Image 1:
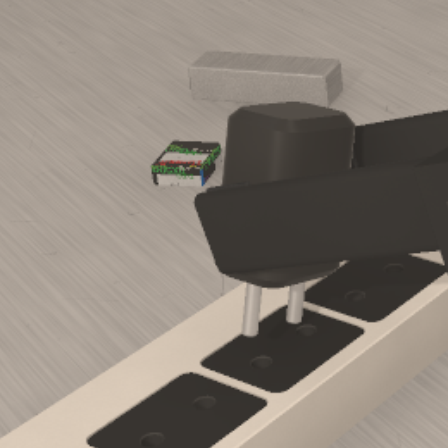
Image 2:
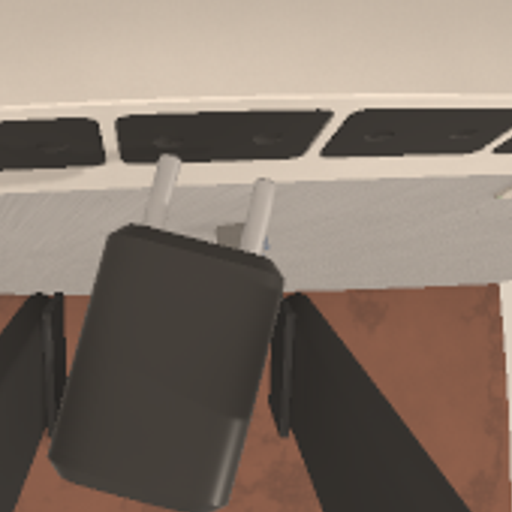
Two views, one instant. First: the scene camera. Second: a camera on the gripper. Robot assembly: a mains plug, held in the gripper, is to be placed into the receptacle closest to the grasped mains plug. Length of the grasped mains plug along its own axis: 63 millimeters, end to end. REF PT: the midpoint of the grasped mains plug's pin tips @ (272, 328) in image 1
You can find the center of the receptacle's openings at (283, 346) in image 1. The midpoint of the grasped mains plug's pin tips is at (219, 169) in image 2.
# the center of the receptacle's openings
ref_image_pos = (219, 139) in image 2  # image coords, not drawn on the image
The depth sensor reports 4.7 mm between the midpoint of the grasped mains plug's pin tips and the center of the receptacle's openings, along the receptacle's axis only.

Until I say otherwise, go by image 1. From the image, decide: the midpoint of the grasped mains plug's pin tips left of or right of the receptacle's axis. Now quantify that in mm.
Left, 2.7 mm
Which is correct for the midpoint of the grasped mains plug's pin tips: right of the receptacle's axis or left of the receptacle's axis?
Left
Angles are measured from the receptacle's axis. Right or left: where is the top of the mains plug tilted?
right
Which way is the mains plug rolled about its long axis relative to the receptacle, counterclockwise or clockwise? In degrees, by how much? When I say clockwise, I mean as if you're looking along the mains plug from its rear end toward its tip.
Counterclockwise, 1°
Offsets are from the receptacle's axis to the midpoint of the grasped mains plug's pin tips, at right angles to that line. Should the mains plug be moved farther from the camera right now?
No
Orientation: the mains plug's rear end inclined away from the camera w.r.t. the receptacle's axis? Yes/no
Yes
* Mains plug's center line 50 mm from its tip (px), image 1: (289, 155)
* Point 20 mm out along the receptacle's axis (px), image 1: (276, 284)
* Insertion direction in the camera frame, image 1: [0.02, 0.90, 0.44]
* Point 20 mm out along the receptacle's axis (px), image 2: (226, 244)
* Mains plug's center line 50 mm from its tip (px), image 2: (152, 424)
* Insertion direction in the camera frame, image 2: [-0.05, -0.98, 0.21]
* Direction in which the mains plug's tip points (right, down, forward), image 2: [0.25, -0.94, 0.21]
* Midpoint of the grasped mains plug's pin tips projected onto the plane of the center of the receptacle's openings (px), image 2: (217, 145)
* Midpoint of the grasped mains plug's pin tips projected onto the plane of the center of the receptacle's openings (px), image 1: (273, 342)
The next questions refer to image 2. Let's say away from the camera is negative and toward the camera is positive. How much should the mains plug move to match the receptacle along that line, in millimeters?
+3.8 mm
